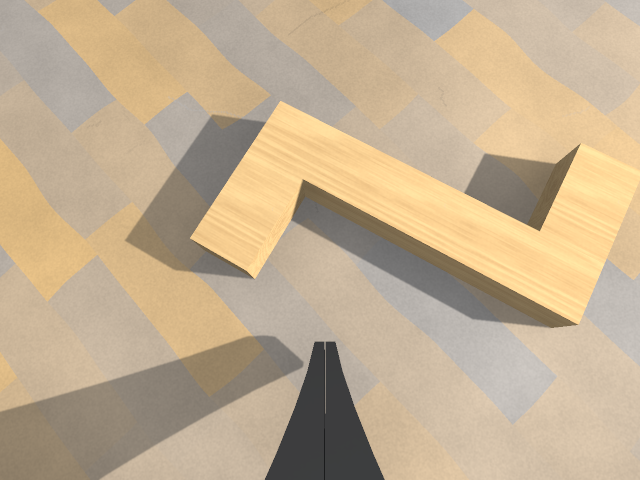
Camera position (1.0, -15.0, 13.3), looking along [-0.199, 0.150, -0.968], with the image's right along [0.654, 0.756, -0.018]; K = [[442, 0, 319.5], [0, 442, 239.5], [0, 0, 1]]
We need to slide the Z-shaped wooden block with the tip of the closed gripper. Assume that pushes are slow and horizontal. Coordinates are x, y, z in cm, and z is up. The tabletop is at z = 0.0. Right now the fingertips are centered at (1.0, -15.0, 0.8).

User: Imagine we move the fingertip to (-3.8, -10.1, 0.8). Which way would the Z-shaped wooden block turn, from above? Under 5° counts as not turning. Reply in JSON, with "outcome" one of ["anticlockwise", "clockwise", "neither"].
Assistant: {"outcome": "clockwise"}
